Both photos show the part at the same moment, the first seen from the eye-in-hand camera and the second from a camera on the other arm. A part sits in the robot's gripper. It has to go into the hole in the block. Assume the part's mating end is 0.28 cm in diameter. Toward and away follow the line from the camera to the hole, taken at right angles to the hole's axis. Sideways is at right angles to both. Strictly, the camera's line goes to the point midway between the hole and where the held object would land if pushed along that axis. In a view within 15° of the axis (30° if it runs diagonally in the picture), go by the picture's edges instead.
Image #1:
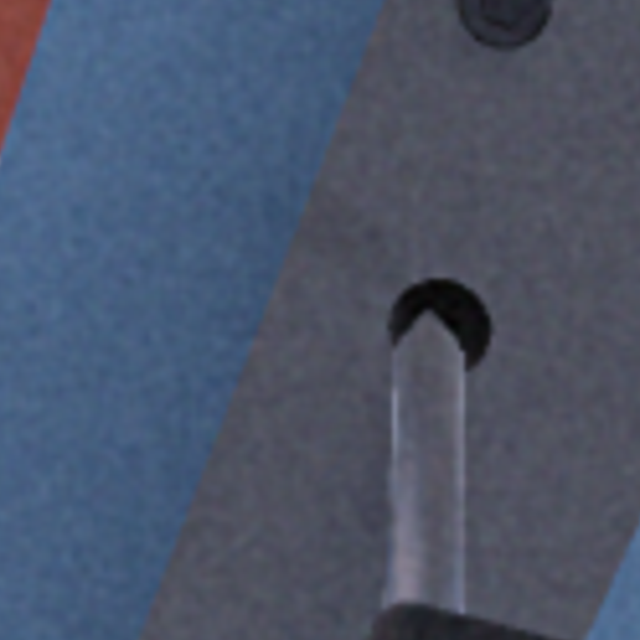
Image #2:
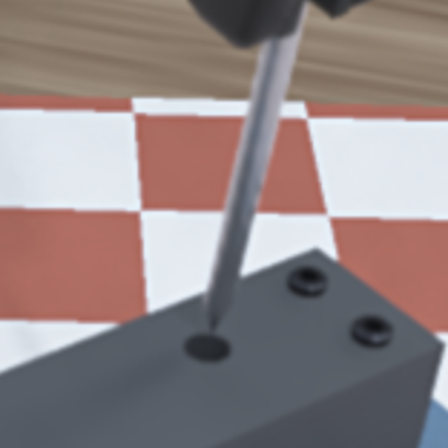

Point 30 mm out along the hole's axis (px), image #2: (247, 59)
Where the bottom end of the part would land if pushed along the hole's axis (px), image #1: (432, 304)
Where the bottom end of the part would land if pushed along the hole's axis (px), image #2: (210, 341)
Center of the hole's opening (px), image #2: (207, 348)
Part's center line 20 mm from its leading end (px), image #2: (250, 169)
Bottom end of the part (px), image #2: (211, 330)
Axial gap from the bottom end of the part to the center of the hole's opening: 1 mm
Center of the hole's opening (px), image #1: (439, 328)
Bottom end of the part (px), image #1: (428, 314)
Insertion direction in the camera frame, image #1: [0.14, -0.37, 0.92]
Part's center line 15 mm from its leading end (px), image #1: (426, 476)

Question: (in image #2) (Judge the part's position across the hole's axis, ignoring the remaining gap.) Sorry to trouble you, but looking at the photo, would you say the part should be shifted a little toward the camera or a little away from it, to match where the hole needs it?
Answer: toward

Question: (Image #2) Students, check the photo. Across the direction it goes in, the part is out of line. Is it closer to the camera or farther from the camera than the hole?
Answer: Farther

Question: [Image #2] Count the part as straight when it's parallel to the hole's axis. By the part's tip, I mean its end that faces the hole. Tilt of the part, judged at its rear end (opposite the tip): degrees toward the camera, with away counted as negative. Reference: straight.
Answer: 9.1°
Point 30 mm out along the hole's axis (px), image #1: (325, 604)
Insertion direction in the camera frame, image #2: [-0.02, 0.70, 0.71]

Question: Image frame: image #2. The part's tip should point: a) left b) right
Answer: b

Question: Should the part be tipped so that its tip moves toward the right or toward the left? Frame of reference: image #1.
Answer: Its tip should move toward the right.

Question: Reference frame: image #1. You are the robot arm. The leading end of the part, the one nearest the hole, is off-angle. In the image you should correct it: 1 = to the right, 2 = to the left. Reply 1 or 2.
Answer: 1
